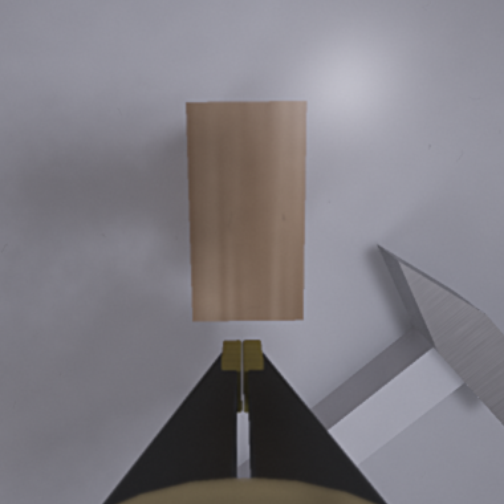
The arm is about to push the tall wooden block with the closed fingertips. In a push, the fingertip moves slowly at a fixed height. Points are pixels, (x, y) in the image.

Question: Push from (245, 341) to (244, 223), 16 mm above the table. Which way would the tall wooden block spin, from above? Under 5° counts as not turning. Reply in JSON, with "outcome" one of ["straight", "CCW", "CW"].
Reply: {"outcome": "straight"}

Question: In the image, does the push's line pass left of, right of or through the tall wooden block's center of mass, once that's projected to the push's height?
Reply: Through it

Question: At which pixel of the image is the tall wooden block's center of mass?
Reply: (245, 193)

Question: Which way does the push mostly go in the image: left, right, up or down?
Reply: up
